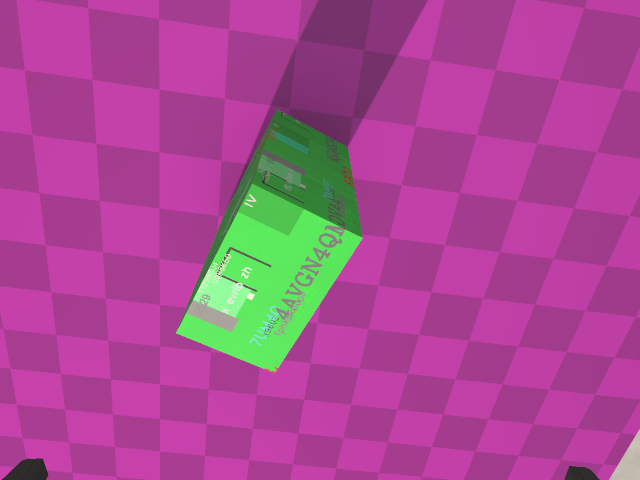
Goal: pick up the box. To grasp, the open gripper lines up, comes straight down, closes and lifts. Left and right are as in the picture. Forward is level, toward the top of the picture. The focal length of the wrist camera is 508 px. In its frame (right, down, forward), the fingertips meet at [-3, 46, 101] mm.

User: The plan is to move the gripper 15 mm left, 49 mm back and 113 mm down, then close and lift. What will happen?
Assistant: The fingers miss it, and close on air.
